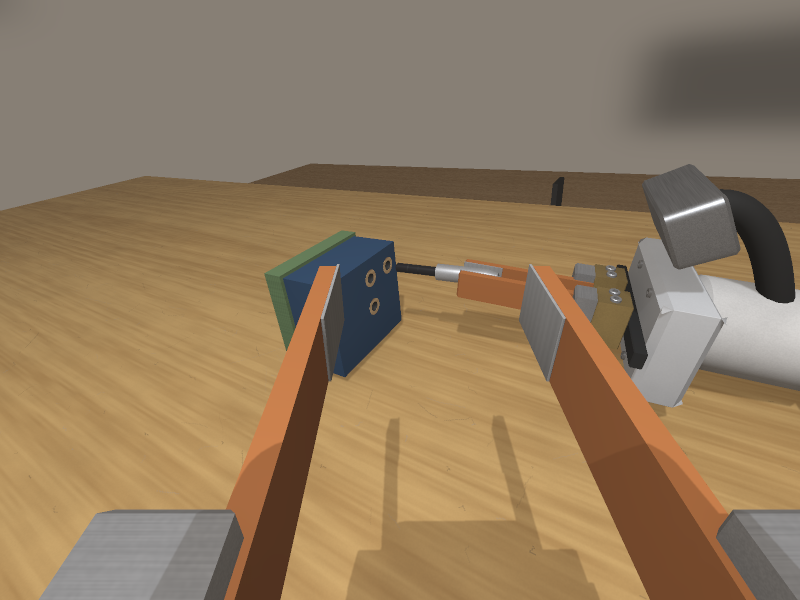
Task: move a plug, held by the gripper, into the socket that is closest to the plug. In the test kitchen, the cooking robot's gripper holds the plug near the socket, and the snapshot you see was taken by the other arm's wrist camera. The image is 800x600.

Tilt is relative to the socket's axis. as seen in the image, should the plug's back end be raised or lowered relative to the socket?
it should be lowered.
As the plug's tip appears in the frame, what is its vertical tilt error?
Tip tilted down
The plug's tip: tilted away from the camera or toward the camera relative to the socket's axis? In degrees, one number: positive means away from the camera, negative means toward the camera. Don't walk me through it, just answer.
-4
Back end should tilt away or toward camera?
toward
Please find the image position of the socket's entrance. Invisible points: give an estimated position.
(387,265)
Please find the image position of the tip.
(396,267)
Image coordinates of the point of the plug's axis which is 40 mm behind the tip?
(452,273)
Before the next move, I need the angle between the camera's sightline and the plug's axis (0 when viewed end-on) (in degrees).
65°
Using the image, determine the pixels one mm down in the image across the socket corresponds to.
1.4
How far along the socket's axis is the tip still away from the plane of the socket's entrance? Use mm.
8.5 mm
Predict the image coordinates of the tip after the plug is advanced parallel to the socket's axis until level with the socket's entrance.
(386,265)
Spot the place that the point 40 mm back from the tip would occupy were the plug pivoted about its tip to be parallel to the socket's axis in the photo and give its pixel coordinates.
(450,276)
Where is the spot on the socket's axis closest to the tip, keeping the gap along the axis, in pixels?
(398,267)
